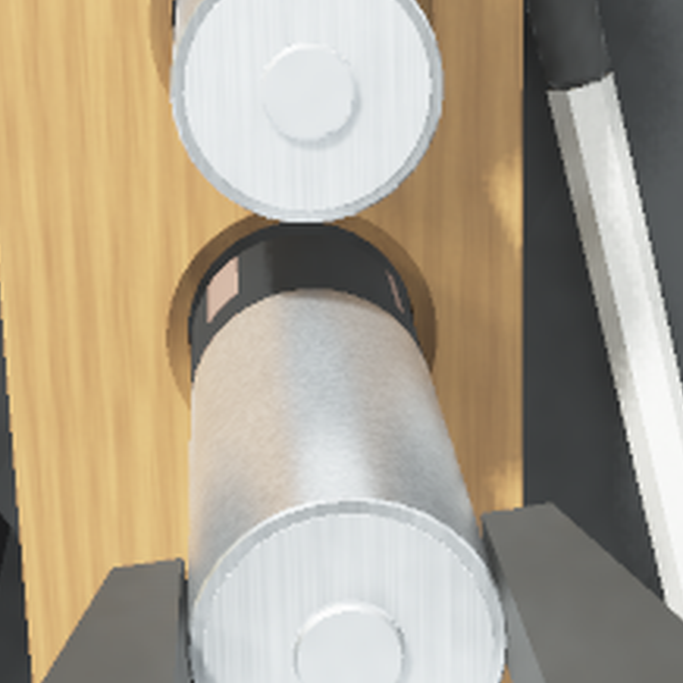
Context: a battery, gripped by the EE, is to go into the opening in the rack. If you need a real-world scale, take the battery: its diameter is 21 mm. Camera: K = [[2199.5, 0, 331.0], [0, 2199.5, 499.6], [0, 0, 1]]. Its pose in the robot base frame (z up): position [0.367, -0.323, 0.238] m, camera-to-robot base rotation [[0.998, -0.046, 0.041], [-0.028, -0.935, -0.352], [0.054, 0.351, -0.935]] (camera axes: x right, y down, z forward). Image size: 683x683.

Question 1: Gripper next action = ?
It's lined up and straight, so push it straight in.

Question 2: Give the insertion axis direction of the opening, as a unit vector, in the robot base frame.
[0.00, 0.00, -1.00]

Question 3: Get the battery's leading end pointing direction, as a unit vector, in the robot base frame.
[0.00, 0.00, -1.00]

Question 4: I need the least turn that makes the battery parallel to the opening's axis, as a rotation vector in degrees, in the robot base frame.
[0, 0, 0]
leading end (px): (302, 341)
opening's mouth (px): (302, 338)
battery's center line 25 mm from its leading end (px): (315, 426)
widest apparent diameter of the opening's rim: 229 px
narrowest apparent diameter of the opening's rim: 218 px
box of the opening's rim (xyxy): [188, 226, 415, 445]
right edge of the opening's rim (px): (415, 321)
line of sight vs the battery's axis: 17 degrees
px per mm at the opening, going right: 10.5
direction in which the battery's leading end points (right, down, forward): [-0.05, -0.35, 0.93]
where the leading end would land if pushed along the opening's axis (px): (302, 338)
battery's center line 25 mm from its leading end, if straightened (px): (315, 425)
